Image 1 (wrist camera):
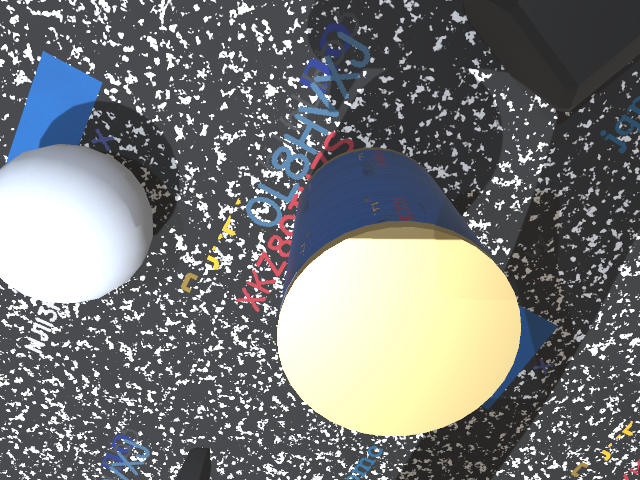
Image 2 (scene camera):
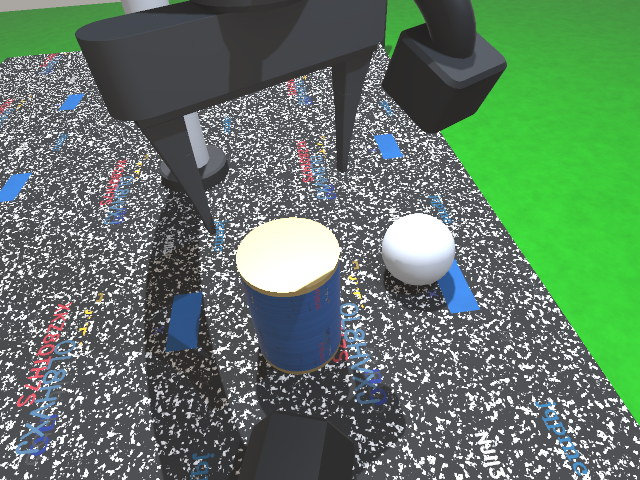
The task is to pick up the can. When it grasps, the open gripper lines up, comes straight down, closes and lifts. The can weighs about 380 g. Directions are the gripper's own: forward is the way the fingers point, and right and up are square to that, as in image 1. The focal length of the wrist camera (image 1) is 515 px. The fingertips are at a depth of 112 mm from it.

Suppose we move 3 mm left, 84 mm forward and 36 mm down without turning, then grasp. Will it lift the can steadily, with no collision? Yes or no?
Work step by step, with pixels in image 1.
Open fingertips: (254, 367) and (491, 369)
Their height above the table: 75 mm
Way in: clear.
The fingers overlap it by 35 mm from their tips.
They meet a corner or a slope.
That's too steep for friction to hold.
Answer: No
